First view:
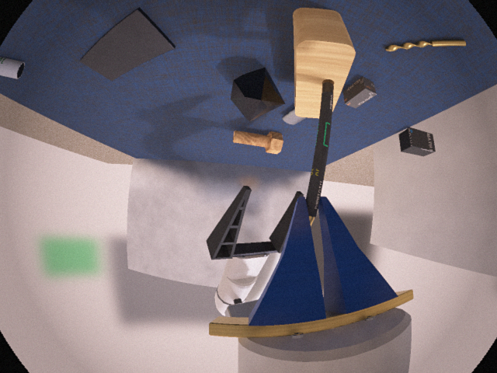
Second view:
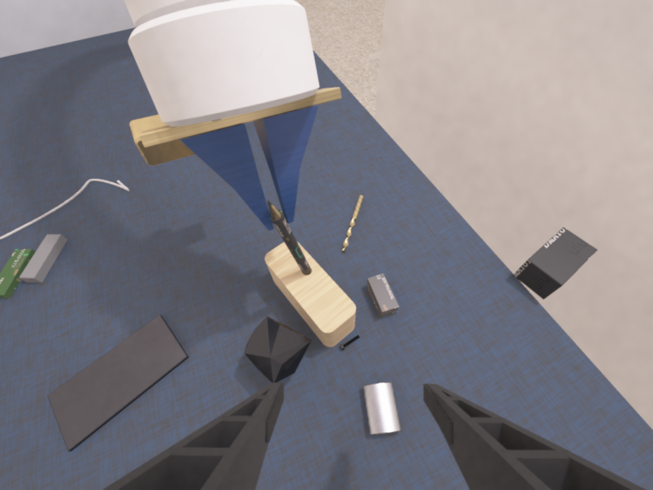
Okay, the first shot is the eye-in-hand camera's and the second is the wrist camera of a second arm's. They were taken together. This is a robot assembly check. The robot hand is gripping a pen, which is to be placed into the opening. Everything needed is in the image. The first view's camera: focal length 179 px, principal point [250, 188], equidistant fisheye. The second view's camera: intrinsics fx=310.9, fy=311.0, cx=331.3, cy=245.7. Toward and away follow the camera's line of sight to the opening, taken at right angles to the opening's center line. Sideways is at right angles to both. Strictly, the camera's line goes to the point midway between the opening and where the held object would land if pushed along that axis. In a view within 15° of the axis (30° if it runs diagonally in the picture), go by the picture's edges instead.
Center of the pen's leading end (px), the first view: [328, 84]
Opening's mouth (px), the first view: [328, 83]
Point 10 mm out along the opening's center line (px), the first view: [329, 94]
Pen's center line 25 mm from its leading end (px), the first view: [325, 114]
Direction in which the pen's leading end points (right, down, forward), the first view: [0.22, -0.97, 0.03]
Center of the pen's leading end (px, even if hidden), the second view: [306, 270]
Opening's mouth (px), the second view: [306, 270]
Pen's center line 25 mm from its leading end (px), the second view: [299, 258]
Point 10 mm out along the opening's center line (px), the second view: [305, 265]
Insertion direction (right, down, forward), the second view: [0.04, 0.54, 0.84]
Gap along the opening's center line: 1.5 mm
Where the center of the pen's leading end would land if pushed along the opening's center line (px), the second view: [306, 271]
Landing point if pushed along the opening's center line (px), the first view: [327, 83]
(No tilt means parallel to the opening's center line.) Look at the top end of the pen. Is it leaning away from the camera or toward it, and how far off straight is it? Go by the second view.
Toward the camera, 4.5 degrees
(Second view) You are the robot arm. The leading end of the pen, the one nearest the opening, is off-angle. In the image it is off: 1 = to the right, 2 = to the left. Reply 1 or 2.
1
